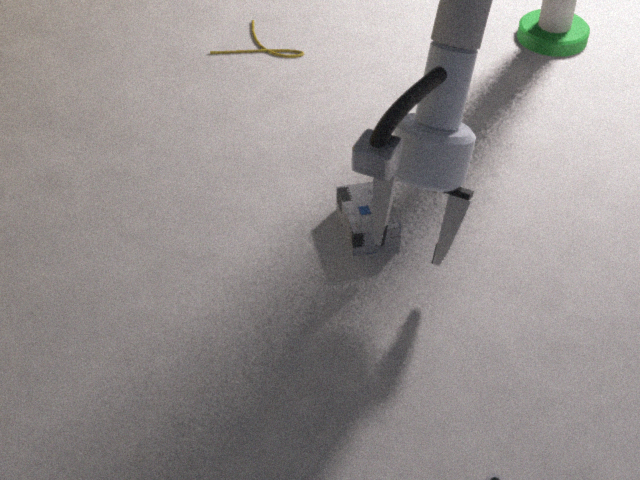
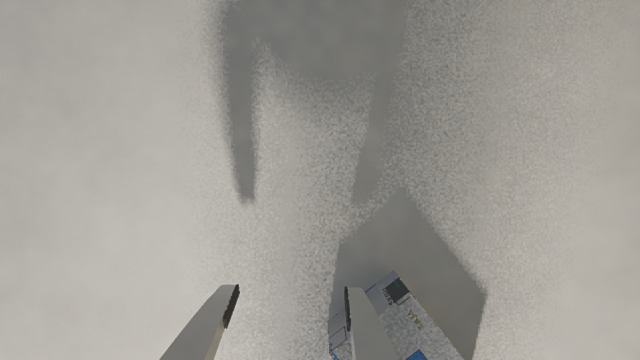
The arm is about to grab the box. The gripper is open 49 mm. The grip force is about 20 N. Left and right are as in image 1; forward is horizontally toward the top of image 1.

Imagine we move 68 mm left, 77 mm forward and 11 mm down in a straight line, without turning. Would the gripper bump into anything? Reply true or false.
true
